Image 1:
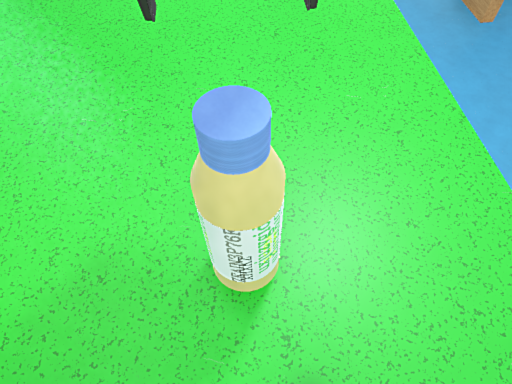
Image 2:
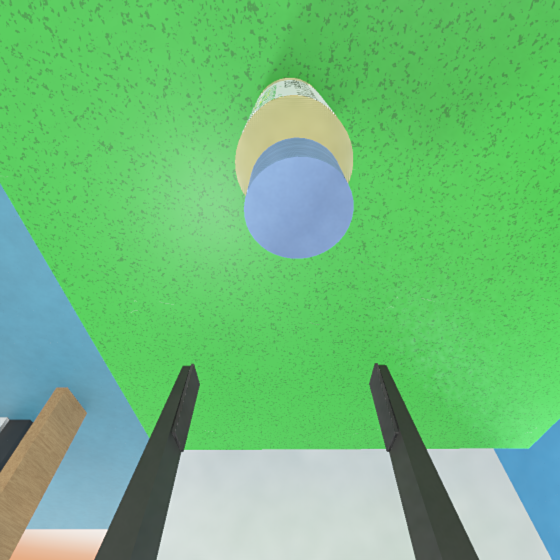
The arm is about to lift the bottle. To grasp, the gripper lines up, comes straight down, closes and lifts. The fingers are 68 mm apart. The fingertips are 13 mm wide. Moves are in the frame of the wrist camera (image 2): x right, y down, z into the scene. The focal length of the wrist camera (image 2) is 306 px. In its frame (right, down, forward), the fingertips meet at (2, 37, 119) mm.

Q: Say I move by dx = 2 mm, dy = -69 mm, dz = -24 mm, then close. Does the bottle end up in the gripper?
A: Yes.

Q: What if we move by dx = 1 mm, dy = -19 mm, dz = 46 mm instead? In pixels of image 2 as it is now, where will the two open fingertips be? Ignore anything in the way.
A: (221, 313) and (346, 312)

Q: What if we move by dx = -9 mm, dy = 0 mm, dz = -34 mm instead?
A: (133, 411) and (376, 410)

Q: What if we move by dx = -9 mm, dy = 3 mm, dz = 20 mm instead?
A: (189, 367) and (338, 366)
